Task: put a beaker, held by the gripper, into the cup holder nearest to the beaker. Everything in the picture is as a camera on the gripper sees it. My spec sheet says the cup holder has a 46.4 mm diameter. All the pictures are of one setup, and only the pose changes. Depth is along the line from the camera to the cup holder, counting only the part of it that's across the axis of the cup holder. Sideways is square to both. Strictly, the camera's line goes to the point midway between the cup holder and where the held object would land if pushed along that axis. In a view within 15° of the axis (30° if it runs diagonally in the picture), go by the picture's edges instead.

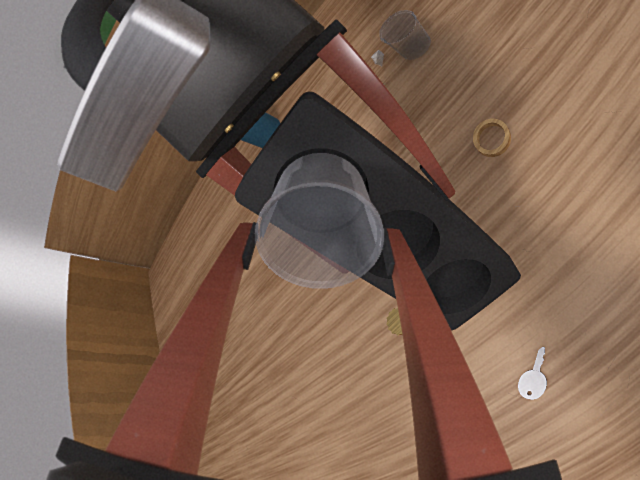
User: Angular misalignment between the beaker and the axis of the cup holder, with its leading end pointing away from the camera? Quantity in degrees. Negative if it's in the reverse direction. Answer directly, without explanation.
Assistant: 0
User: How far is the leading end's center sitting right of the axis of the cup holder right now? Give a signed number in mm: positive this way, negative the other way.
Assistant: 0.0

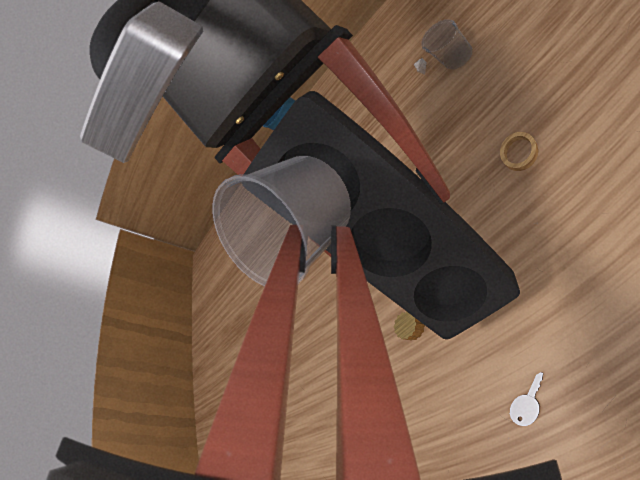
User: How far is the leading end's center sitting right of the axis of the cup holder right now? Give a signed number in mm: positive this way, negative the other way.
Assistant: 1.2

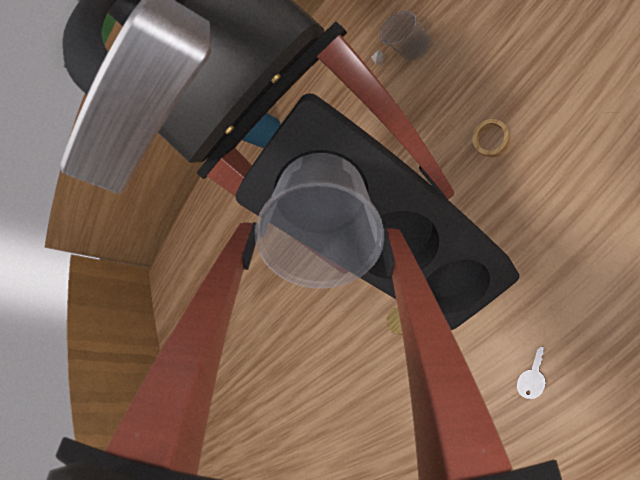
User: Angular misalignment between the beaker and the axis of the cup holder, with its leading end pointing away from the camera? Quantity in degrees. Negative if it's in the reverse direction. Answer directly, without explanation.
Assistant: 0

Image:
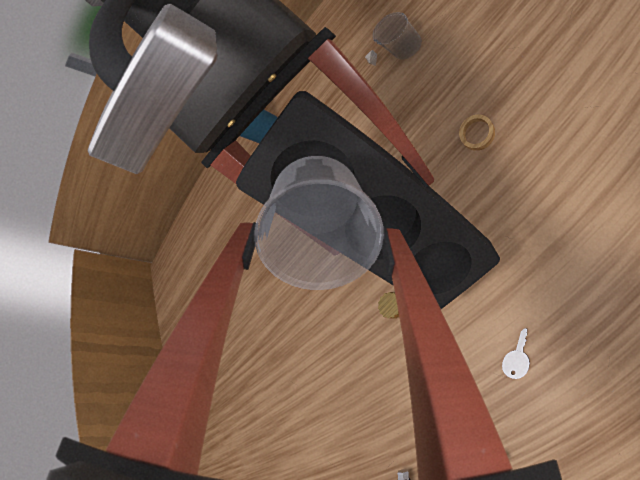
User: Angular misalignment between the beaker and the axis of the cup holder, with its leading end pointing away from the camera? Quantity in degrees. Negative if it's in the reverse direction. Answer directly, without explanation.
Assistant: 4
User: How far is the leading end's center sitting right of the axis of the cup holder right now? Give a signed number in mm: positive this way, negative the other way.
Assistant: 2.6

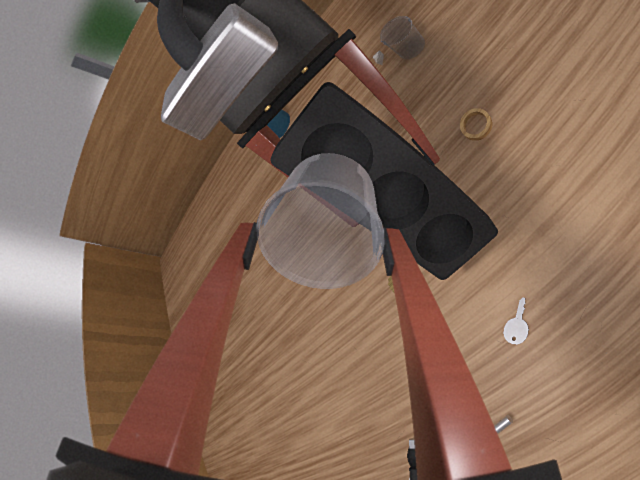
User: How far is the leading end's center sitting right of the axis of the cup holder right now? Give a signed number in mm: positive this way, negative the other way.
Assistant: -4.5
